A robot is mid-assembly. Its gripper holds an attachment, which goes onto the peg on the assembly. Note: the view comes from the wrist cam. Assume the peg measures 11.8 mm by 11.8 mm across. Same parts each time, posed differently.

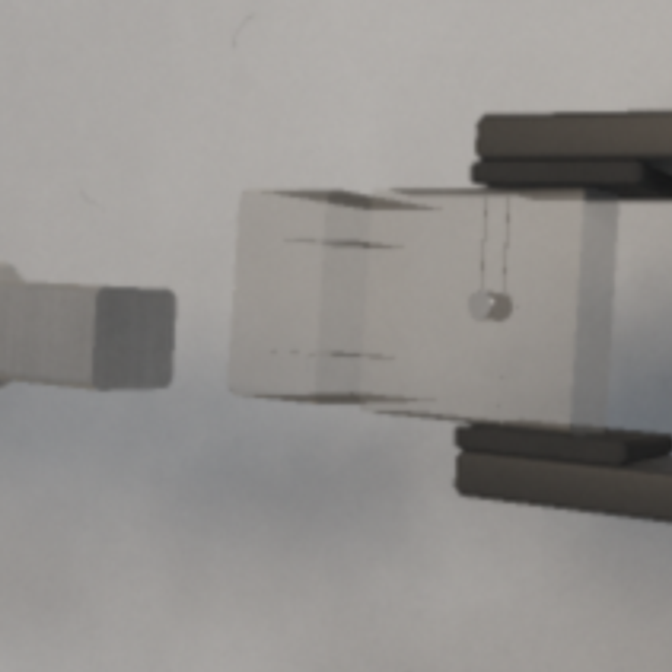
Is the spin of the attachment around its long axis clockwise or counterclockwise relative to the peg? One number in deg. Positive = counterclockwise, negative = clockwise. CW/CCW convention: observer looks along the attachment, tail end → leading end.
-1
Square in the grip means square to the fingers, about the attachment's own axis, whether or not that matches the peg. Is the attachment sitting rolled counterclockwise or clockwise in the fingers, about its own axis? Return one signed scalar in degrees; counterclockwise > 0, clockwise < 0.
0
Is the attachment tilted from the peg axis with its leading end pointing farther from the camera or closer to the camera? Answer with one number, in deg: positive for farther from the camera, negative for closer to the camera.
0
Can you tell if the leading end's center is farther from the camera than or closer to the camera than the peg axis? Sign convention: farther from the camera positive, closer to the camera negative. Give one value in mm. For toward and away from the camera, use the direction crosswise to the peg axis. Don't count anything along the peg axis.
9
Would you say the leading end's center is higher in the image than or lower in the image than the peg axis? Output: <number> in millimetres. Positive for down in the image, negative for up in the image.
-6
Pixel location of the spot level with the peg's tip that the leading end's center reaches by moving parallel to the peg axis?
(198, 291)
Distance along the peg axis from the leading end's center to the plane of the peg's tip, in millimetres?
16 mm

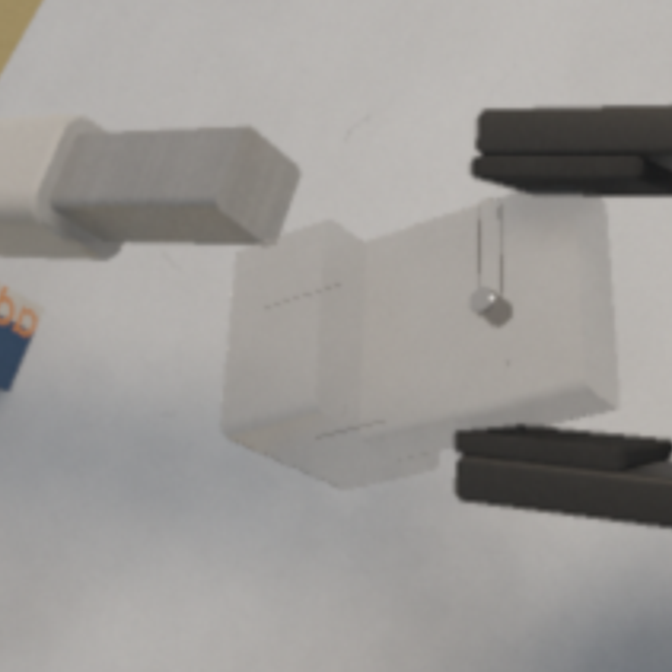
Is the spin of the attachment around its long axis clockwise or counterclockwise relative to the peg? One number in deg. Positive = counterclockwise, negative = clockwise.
2
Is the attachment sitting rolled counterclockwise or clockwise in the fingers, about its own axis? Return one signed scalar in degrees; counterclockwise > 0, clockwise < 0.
-21
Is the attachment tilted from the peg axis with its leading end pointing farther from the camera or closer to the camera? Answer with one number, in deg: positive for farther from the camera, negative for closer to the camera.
-5
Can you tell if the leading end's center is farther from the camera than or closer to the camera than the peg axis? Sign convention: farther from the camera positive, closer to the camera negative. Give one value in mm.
-10
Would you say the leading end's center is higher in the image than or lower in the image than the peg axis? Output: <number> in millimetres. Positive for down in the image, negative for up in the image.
22
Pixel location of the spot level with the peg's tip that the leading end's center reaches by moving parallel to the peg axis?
(195, 363)
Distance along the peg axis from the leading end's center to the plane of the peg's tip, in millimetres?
15 mm

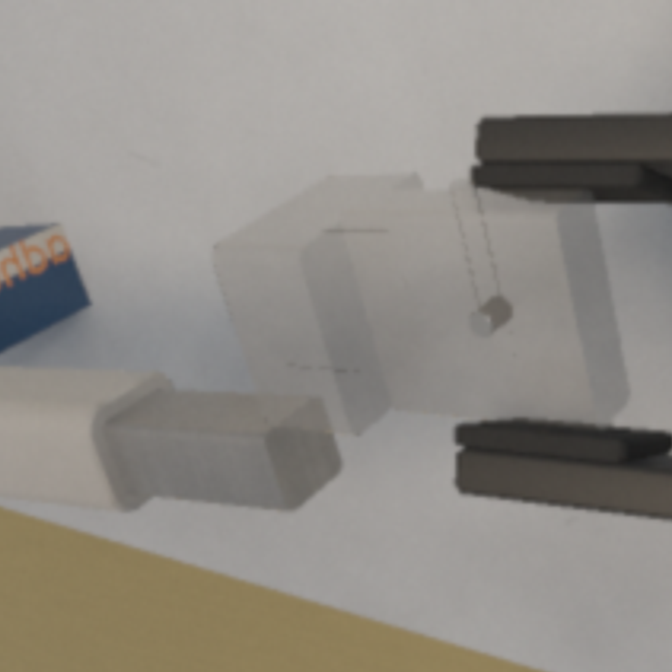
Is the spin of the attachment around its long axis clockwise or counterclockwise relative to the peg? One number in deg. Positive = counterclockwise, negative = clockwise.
2
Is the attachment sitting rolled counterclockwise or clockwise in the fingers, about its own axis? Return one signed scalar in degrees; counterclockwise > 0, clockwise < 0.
29
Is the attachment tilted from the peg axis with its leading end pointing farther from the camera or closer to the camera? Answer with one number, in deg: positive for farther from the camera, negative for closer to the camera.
-1
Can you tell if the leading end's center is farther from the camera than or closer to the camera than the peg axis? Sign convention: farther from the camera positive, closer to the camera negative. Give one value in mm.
-16
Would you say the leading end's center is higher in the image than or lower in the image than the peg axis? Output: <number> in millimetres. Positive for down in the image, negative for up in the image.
-19
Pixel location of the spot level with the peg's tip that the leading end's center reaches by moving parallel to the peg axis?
(218, 298)
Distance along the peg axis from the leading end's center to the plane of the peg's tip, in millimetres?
13 mm

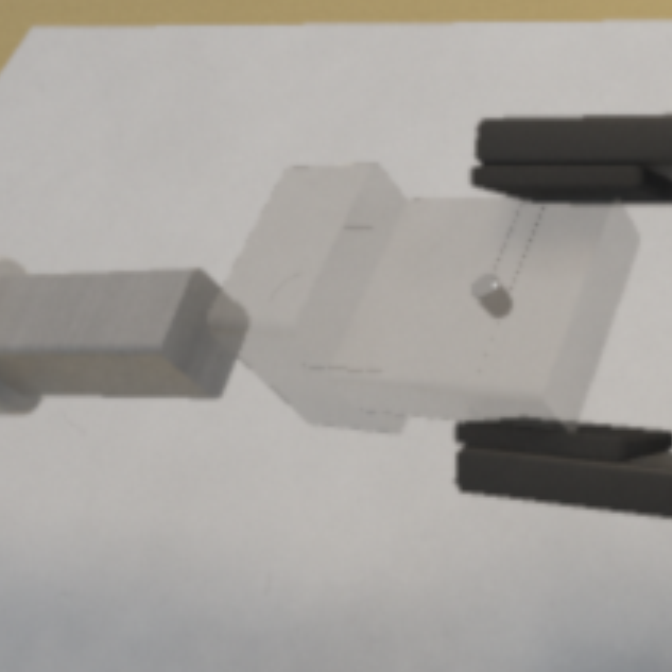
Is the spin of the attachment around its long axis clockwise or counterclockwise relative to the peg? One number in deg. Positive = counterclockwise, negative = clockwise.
-2
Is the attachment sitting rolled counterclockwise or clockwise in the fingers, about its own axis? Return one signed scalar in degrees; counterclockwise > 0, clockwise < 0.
-32
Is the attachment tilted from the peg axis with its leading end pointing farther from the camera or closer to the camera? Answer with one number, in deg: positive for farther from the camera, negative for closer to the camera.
5
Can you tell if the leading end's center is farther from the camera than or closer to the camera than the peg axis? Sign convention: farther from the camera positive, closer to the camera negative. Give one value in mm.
4
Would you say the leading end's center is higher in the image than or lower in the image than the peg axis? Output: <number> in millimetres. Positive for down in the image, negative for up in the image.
-4
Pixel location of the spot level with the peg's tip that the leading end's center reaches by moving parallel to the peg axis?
(231, 299)
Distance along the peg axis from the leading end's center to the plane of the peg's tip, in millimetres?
10 mm

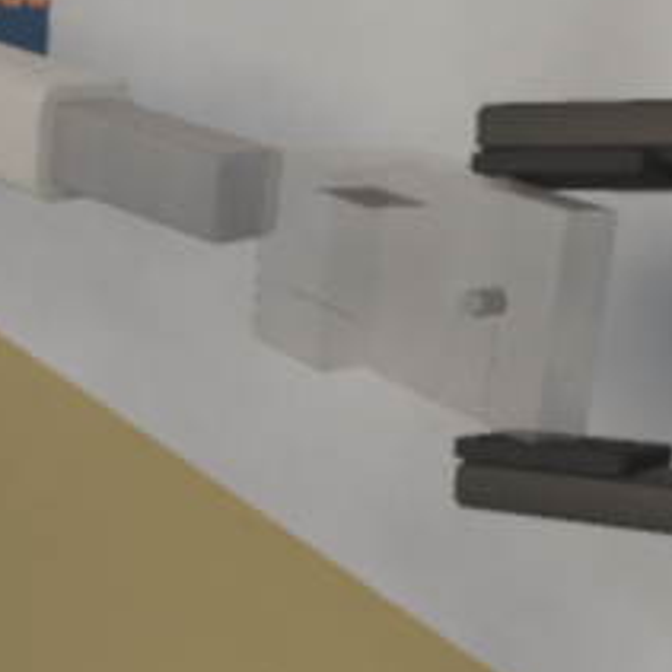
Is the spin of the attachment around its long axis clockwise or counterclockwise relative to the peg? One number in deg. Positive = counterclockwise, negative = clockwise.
-1
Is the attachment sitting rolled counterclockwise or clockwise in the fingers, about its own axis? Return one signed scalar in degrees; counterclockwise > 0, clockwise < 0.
9
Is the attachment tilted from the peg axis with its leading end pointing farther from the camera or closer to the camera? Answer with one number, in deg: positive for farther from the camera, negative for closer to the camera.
13
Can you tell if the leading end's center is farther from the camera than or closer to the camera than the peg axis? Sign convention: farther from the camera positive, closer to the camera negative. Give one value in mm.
-5
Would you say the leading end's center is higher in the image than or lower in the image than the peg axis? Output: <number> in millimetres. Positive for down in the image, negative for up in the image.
1
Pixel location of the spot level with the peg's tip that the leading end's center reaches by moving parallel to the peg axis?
(220, 199)
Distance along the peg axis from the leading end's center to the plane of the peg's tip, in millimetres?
19 mm

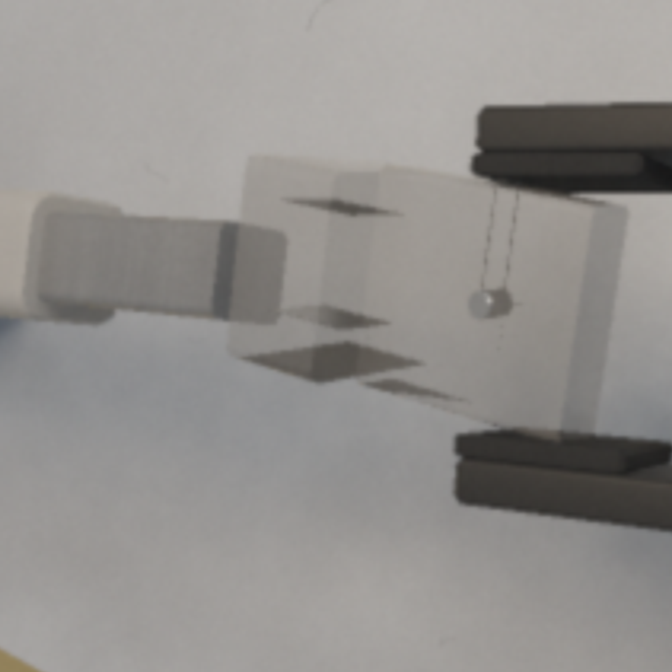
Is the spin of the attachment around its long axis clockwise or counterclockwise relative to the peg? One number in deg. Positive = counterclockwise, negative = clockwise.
9
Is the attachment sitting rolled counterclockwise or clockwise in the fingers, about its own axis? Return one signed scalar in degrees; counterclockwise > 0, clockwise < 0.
7
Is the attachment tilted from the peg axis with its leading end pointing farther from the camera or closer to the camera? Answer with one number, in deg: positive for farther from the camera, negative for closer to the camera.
0
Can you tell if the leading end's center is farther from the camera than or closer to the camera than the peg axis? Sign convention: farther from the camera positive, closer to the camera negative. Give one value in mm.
-3
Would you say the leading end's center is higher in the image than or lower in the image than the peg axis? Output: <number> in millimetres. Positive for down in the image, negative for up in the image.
-3
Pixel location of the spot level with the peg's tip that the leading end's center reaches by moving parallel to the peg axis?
(236, 249)
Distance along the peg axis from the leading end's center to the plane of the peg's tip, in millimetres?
11 mm
